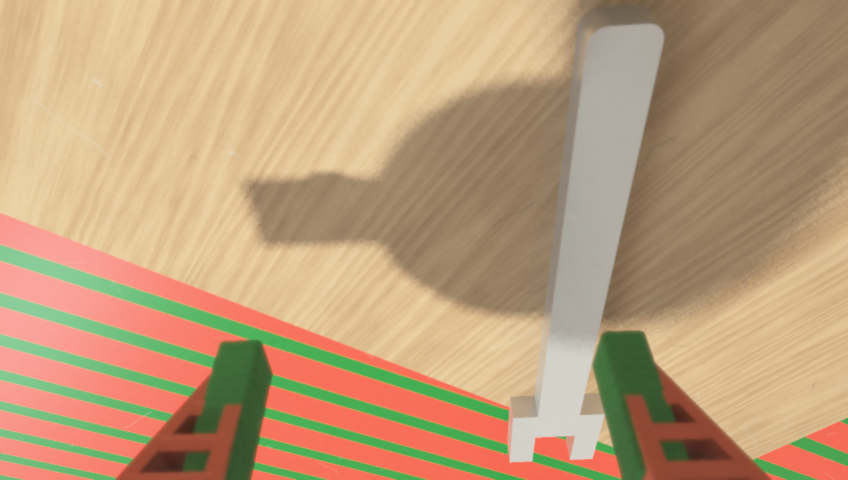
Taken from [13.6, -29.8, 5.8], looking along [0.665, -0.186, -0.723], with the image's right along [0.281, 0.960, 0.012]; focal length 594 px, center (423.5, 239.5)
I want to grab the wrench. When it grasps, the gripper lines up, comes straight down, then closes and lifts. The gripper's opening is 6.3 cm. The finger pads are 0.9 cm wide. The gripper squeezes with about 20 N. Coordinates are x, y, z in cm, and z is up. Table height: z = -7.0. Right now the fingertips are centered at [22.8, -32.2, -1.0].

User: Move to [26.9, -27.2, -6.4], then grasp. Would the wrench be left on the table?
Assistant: No.

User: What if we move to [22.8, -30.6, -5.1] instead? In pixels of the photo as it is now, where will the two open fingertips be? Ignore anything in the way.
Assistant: [360, 202] and [626, 195]

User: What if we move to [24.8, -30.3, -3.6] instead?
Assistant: [395, 302] and [657, 296]
